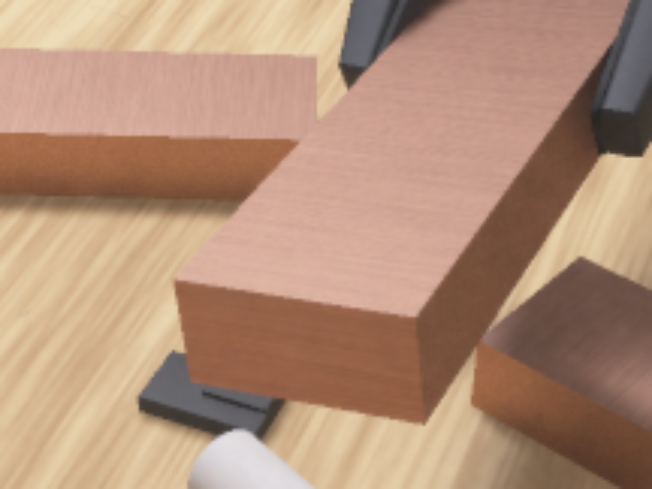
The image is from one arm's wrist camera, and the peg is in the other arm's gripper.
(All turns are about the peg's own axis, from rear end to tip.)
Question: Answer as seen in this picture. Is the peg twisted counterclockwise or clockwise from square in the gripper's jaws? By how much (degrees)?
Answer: Counterclockwise, 4 degrees
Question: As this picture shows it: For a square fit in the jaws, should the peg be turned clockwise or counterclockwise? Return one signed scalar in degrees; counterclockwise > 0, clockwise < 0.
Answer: -4
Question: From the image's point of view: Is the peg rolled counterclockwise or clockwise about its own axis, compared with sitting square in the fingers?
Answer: Counterclockwise
